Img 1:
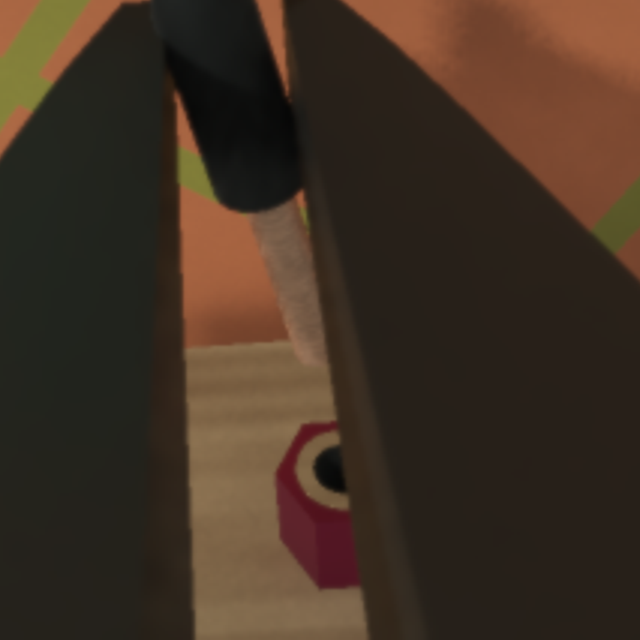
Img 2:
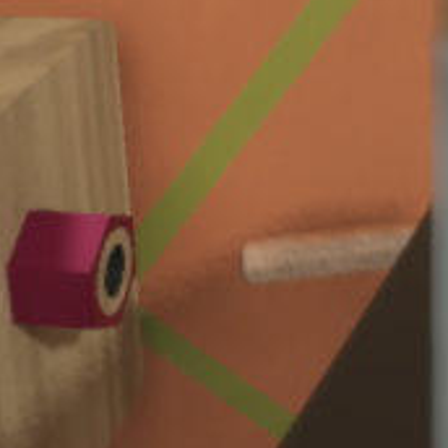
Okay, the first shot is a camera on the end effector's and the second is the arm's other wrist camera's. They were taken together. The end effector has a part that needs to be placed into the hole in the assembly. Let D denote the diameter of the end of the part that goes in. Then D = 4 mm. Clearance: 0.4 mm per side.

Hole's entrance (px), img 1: (342, 469)
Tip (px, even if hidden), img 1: (321, 351)
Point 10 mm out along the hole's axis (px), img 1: (336, 377)
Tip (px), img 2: (245, 263)
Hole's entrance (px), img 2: (114, 271)
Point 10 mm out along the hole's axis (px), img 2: (224, 278)
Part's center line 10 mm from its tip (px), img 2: (354, 250)
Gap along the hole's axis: 11.7 mm
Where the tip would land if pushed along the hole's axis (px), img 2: (118, 254)
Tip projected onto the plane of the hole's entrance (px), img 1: (328, 458)
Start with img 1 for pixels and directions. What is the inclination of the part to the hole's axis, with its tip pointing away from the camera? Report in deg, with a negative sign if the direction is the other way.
1
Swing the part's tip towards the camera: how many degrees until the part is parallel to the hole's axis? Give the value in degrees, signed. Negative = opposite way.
1
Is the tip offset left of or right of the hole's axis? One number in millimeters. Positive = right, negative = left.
-1.0
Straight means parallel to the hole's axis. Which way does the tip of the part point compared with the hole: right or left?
Right
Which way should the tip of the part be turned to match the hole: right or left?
Left
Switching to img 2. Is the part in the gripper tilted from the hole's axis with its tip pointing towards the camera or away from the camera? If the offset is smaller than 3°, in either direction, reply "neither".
Away
